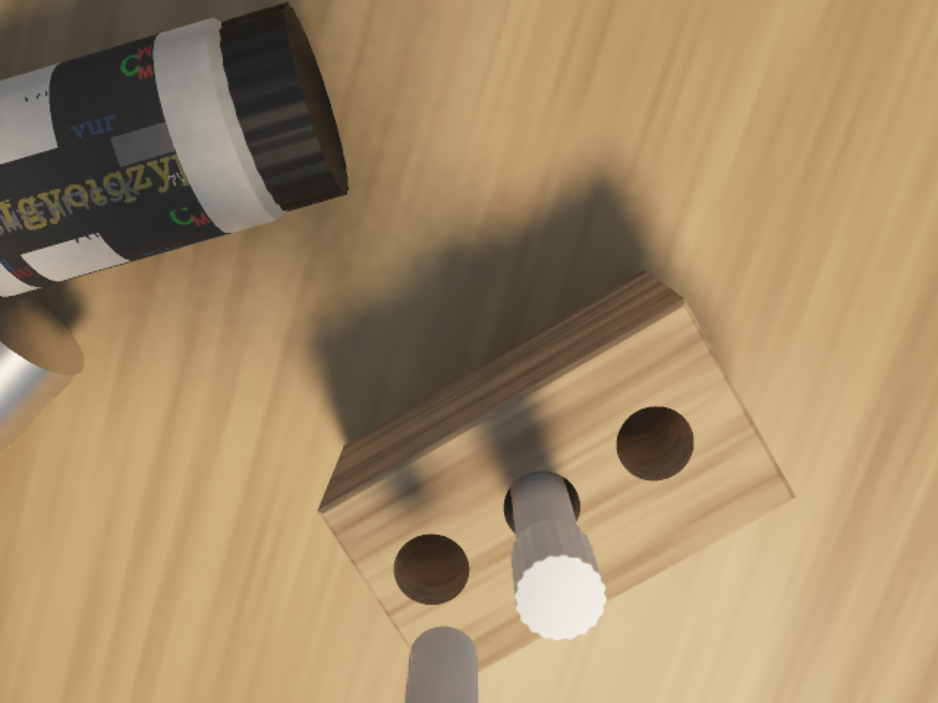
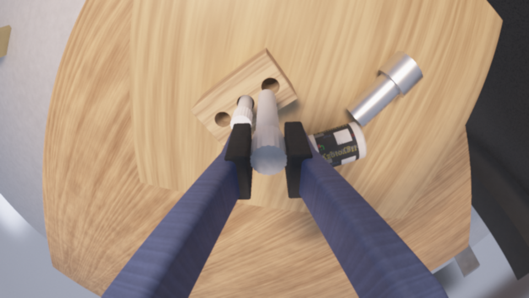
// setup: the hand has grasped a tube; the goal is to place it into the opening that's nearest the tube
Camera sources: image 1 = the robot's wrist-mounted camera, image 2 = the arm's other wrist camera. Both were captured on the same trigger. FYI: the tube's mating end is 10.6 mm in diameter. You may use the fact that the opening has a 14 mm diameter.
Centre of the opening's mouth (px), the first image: (431, 569)
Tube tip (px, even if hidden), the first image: (443, 654)
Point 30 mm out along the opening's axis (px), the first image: (424, 649)
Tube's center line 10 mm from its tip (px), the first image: (442, 687)
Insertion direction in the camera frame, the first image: [0.00, -0.20, 0.98]
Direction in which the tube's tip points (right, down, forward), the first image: [0.00, -0.20, 0.98]
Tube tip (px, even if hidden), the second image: (266, 96)
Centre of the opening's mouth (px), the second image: (270, 86)
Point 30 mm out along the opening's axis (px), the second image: (271, 100)
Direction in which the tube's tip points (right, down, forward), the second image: [-0.01, -0.55, 0.84]
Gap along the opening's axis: 28.3 mm
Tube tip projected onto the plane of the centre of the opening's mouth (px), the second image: (266, 84)
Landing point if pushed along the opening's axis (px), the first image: (447, 578)

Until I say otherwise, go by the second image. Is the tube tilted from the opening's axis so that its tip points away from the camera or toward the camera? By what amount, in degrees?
Toward, 0.2°

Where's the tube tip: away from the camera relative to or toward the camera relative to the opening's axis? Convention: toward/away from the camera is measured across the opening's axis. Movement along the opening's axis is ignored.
Toward

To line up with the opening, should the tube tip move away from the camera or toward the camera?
Away

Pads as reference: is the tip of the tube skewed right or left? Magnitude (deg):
0.0°

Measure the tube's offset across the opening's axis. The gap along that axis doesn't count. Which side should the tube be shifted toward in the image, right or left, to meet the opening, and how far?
Right, 2.9 mm

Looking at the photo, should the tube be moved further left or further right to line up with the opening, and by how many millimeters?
Further right, 2.9 mm

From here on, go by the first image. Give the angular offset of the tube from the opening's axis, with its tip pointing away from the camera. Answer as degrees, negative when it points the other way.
0.2
